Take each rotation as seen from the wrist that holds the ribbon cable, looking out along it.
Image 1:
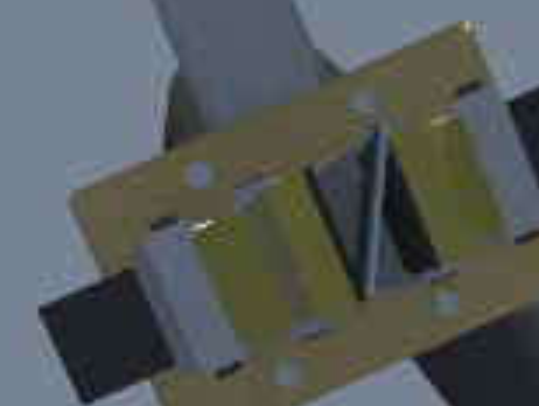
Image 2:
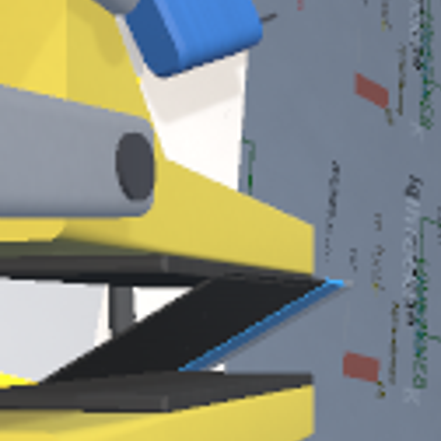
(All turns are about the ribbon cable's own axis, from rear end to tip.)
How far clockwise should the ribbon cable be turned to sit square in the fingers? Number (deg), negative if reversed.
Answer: +29
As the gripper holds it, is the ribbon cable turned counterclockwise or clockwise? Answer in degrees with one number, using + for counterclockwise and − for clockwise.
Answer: +29
